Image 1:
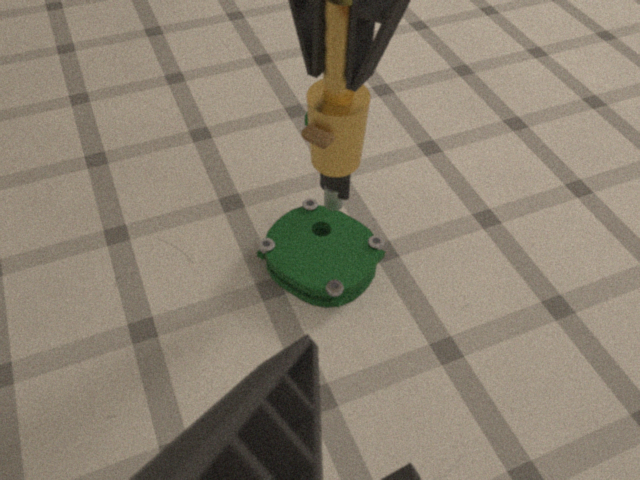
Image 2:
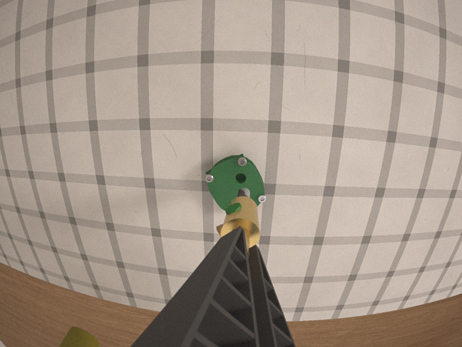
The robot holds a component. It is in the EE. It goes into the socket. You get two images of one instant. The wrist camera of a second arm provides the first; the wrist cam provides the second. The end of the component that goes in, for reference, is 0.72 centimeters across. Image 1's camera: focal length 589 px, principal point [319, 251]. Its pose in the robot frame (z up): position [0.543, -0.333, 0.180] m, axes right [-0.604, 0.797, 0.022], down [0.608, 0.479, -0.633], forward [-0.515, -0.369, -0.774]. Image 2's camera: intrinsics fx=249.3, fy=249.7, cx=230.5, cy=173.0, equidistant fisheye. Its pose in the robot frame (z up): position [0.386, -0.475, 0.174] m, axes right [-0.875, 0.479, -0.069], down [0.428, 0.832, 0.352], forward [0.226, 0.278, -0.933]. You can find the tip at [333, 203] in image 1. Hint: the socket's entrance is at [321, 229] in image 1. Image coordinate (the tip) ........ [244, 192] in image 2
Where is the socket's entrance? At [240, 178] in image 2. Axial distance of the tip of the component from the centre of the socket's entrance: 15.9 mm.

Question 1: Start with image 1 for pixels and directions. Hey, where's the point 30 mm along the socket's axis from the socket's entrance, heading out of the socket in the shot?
[323, 171]

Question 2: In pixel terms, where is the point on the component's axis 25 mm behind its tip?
[336, 152]

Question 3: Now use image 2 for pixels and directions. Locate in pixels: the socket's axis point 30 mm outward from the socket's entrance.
[238, 197]

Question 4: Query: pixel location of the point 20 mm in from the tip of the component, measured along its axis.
[243, 207]

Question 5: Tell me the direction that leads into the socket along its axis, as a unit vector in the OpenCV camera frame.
[0.07, -0.35, 0.93]

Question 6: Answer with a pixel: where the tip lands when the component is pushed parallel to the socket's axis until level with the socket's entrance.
[244, 183]

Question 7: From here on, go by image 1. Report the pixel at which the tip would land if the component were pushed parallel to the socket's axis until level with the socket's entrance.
[332, 232]

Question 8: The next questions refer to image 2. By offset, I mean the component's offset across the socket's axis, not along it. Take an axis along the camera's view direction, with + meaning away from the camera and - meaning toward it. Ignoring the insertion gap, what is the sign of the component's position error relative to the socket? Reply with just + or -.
+

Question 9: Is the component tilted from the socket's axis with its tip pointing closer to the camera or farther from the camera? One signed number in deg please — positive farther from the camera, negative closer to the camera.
-1

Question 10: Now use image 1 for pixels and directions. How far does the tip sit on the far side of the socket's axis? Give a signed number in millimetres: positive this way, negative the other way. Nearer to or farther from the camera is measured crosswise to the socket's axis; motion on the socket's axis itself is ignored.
-2
